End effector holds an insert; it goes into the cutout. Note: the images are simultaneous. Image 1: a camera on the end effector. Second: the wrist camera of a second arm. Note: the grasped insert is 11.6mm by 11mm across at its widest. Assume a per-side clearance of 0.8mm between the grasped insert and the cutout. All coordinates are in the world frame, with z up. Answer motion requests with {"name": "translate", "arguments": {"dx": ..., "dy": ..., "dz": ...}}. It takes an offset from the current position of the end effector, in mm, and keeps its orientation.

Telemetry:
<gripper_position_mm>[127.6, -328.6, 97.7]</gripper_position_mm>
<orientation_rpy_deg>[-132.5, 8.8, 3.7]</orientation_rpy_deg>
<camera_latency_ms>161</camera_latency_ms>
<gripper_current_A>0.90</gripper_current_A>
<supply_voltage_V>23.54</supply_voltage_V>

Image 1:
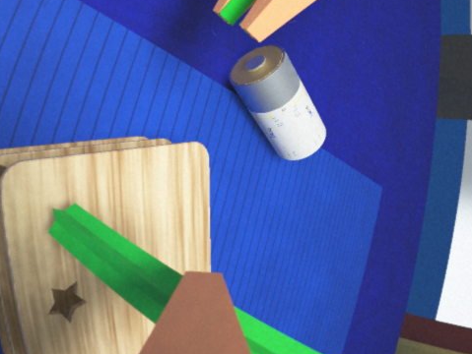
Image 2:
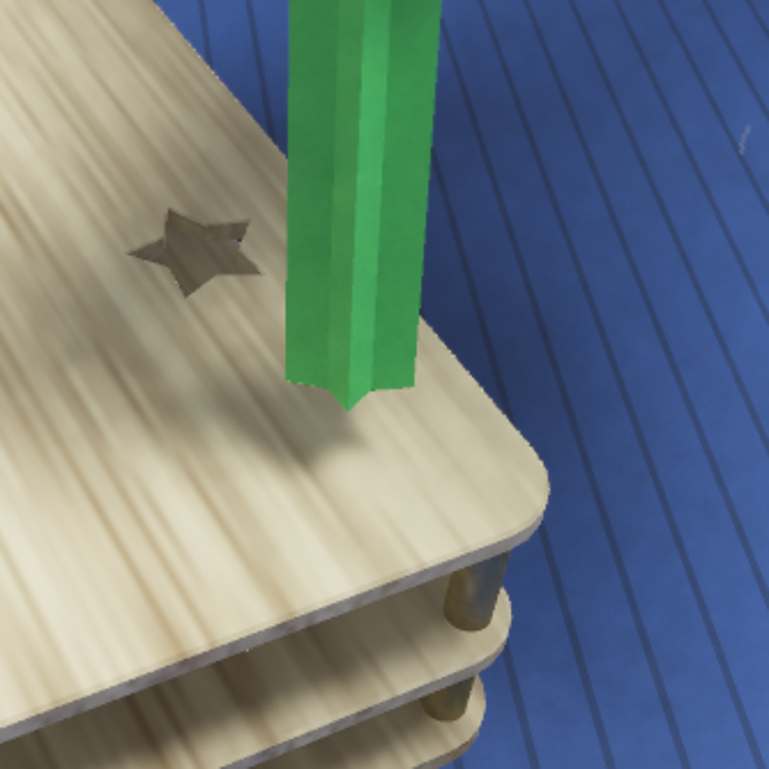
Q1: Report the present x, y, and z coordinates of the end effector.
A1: [127.6, -328.6, 97.7]
